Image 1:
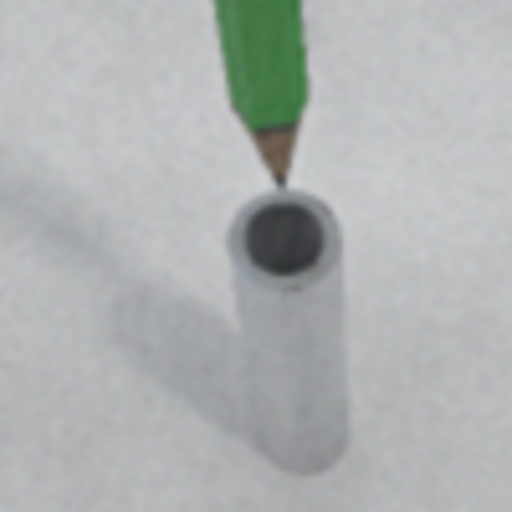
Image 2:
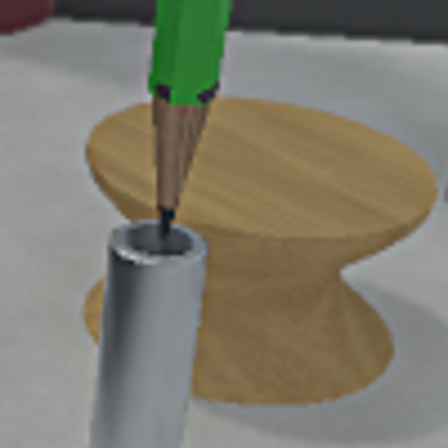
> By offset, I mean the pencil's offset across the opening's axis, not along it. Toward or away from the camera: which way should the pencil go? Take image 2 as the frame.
Away from the camera
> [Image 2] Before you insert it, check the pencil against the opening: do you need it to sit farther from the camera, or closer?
Farther
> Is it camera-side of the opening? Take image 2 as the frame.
Yes.
